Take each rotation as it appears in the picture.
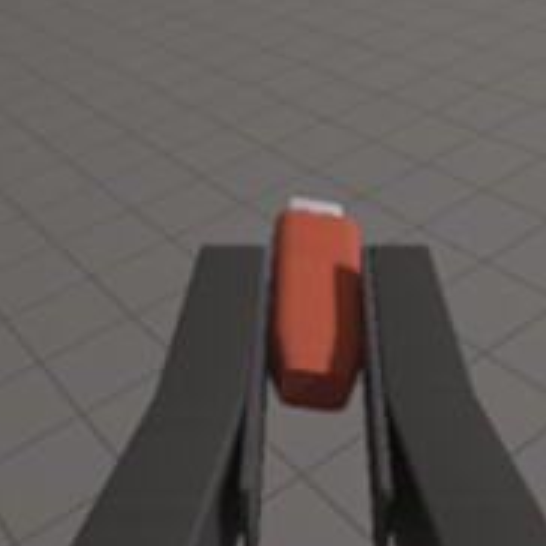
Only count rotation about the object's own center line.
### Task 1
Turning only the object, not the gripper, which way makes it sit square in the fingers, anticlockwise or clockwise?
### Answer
Anticlockwise
